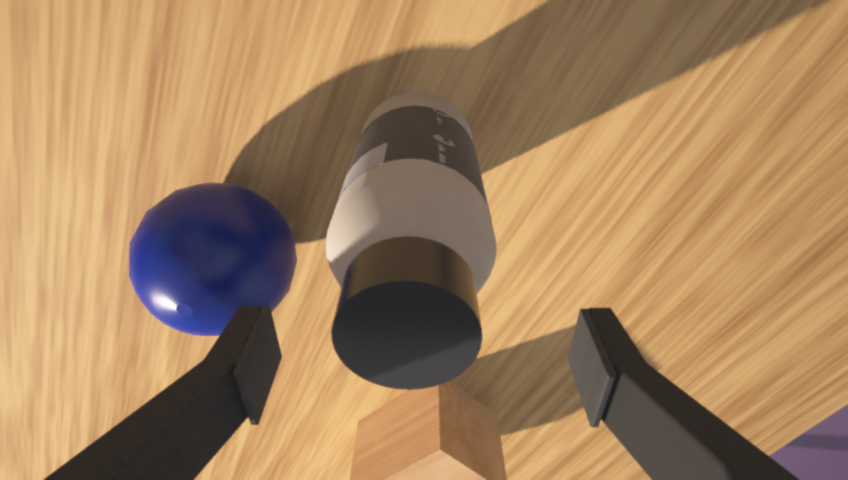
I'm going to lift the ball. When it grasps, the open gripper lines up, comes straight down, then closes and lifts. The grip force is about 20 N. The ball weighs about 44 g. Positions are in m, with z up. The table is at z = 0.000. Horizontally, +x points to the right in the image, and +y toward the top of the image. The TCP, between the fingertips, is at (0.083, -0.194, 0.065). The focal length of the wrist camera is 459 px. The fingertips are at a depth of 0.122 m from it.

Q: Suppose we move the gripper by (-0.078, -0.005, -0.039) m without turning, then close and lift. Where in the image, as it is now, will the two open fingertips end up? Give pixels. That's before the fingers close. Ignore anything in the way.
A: (85, 262) and (314, 263)

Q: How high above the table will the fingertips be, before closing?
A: 0.026 m

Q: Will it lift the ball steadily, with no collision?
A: Yes.

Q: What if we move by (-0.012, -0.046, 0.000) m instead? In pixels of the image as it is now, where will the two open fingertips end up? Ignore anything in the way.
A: (263, 435) and (509, 436)

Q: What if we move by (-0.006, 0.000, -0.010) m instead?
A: (266, 306) and (543, 307)

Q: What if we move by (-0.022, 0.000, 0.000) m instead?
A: (194, 331) and (489, 333)

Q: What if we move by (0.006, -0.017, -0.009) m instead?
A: (313, 351) and (574, 353)
